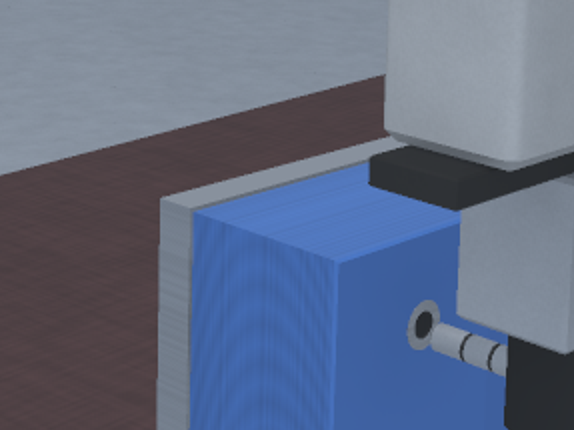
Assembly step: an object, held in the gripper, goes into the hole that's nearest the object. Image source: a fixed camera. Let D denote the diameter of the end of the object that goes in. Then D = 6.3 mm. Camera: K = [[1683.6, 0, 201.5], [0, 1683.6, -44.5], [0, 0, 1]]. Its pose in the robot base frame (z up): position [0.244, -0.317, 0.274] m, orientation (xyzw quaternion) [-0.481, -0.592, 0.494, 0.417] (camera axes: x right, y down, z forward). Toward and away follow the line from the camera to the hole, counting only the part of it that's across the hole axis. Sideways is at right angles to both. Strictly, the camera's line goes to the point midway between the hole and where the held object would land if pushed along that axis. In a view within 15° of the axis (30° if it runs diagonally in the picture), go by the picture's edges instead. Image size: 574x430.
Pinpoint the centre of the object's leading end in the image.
(435, 335)

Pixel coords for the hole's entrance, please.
(423, 325)

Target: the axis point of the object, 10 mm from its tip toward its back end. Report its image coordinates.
(472, 348)

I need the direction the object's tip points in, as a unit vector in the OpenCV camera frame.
[-0.69, -0.13, 0.71]

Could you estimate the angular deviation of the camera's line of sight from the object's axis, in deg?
55.6

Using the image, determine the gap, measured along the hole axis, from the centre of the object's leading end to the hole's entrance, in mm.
6.5

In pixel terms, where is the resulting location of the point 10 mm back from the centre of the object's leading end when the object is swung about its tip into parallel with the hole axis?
(472, 348)

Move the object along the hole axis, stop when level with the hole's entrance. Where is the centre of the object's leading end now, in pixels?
(413, 327)

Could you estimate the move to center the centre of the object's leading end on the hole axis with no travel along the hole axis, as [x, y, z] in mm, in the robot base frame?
[-3.1, 2.2, -0.4]

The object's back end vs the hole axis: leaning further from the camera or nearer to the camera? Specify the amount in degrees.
0.0°

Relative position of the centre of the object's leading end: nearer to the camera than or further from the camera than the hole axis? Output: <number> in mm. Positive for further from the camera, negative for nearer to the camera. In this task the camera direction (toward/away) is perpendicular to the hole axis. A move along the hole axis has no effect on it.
-3.6

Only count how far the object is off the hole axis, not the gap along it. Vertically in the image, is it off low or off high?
Low

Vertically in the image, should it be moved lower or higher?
Higher

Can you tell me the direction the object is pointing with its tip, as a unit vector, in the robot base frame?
[-0.58, -0.82, 0.00]

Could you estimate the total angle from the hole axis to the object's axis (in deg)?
0.0
